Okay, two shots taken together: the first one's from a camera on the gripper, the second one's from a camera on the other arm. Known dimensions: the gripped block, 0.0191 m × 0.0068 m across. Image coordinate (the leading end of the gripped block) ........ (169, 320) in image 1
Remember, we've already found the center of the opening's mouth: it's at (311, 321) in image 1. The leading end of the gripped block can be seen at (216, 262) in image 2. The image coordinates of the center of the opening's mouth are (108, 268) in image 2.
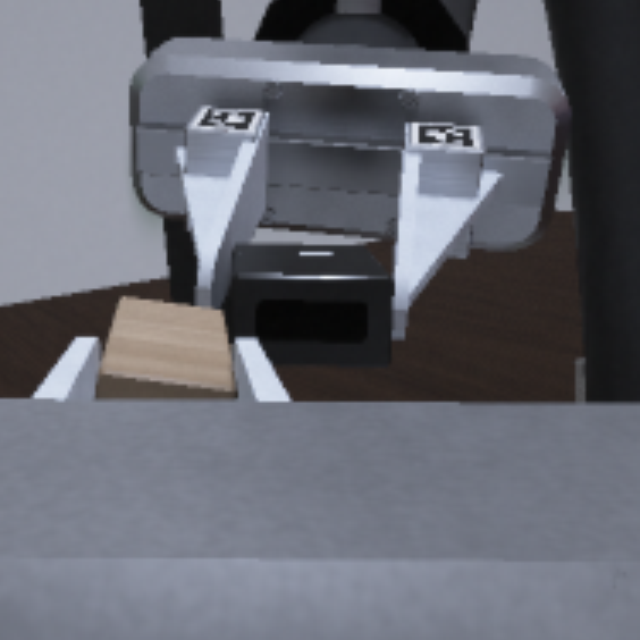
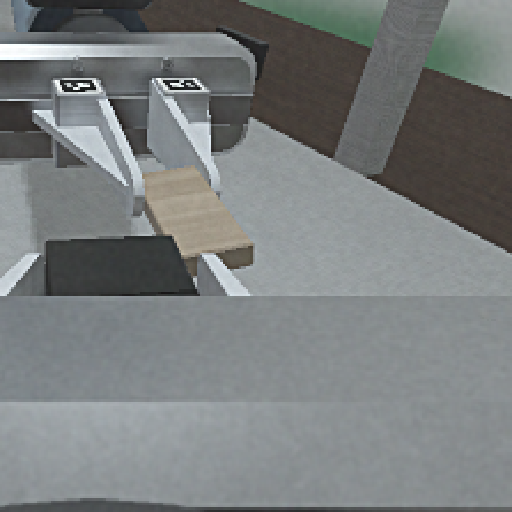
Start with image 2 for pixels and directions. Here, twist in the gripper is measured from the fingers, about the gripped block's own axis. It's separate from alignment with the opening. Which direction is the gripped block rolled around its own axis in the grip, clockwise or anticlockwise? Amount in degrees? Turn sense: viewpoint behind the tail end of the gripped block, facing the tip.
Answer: Clockwise, 7 degrees

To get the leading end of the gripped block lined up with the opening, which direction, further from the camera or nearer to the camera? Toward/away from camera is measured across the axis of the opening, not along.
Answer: Nearer

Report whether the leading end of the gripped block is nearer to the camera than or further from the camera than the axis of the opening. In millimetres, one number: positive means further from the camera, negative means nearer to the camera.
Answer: 10

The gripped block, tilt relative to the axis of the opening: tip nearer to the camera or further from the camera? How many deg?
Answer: Further, 1 degree

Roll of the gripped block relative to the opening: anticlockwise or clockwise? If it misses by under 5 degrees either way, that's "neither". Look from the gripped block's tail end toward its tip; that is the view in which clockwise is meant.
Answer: Clockwise

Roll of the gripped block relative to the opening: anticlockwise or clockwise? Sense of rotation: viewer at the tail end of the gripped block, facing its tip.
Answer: Clockwise

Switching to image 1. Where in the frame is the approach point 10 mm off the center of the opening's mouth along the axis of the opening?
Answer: (316, 336)

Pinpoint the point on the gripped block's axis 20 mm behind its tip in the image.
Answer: (167, 351)

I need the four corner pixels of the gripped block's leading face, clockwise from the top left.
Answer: (122, 298), (220, 312), (216, 342), (118, 328)

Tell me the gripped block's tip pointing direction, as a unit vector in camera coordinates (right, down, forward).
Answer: [-0.01, -0.17, 0.99]

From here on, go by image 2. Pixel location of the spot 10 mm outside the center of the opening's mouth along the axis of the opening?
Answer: (103, 245)

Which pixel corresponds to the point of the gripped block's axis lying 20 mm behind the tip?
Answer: (190, 220)

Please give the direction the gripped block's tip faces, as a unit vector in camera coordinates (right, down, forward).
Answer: [0.22, 0.46, -0.86]

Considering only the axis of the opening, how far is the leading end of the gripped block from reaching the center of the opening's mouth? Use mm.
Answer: 1 mm

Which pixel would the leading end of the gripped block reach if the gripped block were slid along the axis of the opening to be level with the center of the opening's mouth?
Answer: (217, 263)

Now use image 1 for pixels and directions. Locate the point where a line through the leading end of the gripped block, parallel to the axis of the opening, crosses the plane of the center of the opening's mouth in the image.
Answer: (169, 319)
